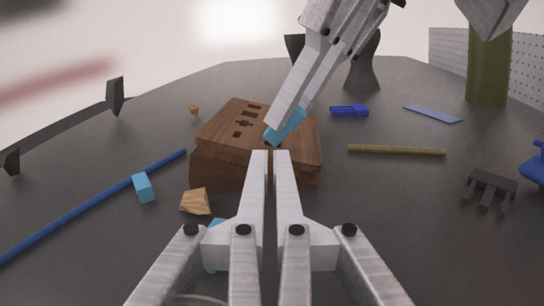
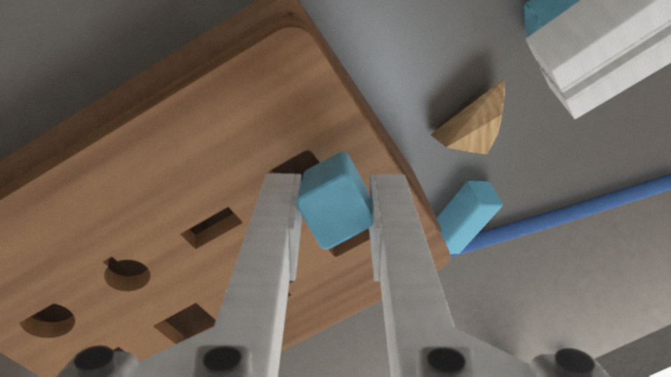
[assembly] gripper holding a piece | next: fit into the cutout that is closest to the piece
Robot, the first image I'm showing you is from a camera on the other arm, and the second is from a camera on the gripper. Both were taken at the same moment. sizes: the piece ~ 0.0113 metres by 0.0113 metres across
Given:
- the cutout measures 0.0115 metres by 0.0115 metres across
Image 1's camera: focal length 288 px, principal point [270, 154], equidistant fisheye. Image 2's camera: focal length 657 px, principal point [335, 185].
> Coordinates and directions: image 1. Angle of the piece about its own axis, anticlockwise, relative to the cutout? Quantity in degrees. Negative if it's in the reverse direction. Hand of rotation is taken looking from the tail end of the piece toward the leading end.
-2
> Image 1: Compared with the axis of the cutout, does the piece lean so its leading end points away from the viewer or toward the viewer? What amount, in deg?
5° away
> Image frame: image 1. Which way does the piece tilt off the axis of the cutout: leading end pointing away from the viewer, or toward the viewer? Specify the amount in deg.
5° away
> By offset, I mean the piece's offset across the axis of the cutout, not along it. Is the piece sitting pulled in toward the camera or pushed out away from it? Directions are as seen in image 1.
Pulled in toward the camera, 7 mm.
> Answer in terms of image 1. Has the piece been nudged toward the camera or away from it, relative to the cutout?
Toward it
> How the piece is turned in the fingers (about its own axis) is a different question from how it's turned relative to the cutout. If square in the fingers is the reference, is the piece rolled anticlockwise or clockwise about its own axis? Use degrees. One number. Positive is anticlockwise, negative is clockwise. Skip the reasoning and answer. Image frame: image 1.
29
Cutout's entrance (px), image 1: [273, 142]
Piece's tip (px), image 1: [270, 139]
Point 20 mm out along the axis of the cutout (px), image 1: [279, 115]
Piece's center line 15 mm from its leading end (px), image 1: [285, 123]
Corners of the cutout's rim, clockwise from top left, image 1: [265, 137], [282, 141], [280, 147], [263, 144]
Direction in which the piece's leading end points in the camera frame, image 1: [-0.63, 0.64, 0.44]
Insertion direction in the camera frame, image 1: [-0.20, 0.88, 0.42]
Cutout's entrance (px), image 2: [300, 178]
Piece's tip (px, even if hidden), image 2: [335, 182]
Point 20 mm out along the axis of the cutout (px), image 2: [314, 235]
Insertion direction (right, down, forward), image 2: [-0.18, -0.61, 0.77]
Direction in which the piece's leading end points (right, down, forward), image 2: [0.00, -0.20, 0.98]
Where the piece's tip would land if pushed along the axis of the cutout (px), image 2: [331, 170]
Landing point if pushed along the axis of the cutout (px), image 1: [268, 145]
